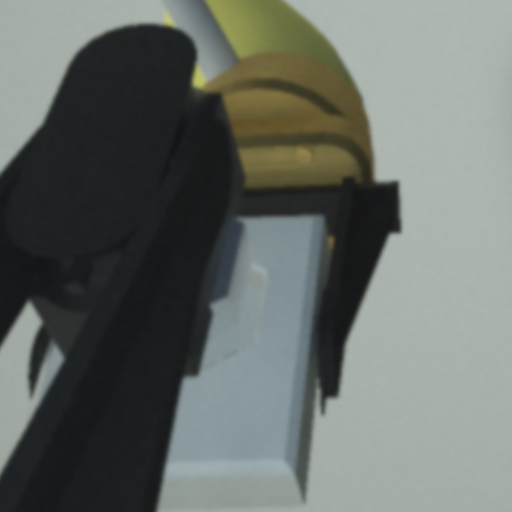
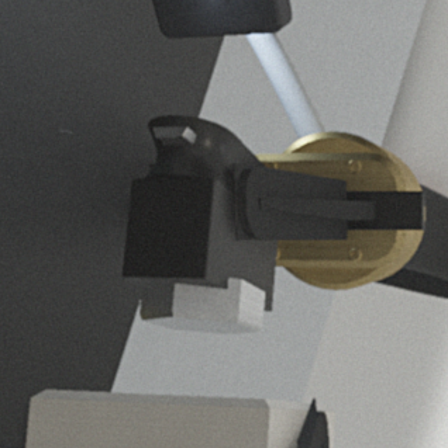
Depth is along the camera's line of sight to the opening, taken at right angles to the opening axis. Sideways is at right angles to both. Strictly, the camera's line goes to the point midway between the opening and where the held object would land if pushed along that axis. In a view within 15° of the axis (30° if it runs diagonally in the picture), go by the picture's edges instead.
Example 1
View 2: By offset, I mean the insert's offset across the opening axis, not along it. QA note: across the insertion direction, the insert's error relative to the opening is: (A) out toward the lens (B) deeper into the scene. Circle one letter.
B
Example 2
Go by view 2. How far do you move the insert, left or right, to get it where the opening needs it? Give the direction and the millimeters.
1.4 mm left
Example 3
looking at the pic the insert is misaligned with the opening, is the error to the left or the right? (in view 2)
to the right
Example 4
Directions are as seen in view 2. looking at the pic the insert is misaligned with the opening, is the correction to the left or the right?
to the left
